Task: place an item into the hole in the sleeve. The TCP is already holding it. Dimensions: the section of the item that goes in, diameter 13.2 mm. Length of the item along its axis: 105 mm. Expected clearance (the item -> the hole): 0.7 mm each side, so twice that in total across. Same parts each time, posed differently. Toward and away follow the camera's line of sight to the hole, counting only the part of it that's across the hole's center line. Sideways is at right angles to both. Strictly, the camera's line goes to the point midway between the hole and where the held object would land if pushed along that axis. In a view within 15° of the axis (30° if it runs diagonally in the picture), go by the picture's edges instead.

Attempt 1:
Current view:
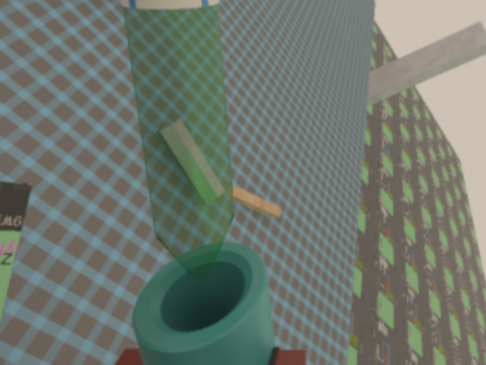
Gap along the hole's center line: 1 mm

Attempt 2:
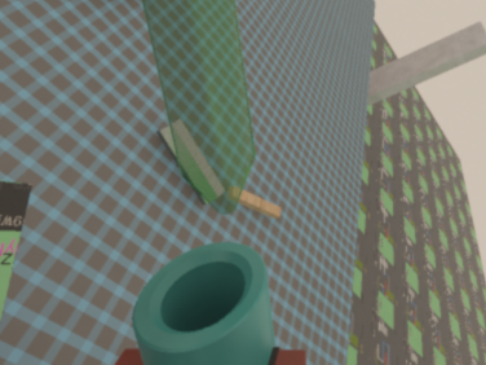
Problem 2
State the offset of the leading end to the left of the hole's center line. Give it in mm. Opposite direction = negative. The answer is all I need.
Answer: -6
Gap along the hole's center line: 10 mm

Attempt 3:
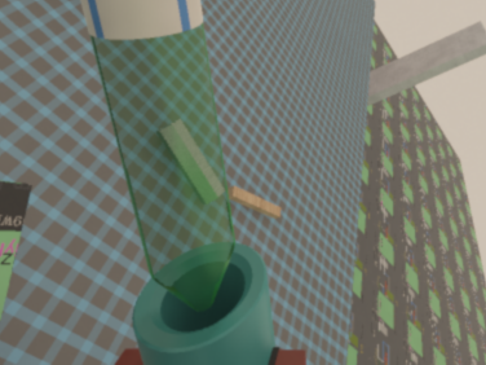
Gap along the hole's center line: 0 mm

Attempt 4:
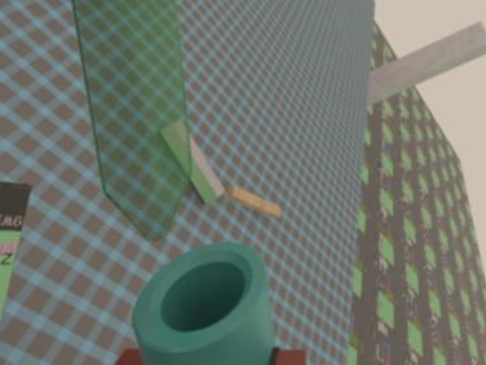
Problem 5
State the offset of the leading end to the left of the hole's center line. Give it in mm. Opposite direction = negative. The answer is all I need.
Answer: 5
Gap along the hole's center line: 12 mm

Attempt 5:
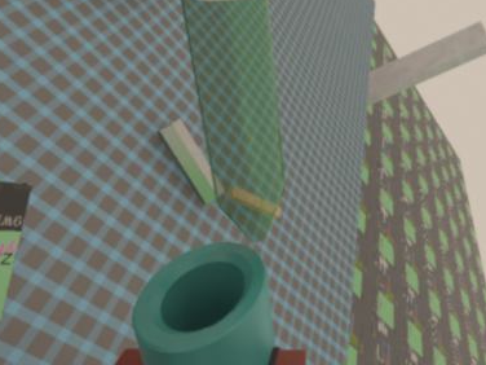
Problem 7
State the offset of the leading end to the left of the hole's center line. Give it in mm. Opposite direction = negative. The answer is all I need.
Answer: -11
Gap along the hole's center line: 2 mm

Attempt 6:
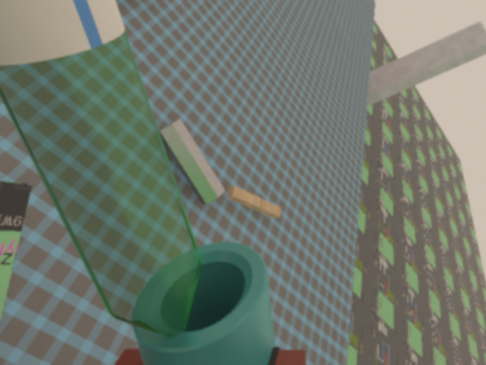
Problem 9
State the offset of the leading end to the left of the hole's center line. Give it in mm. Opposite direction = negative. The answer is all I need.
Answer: 5
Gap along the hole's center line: 0 mm
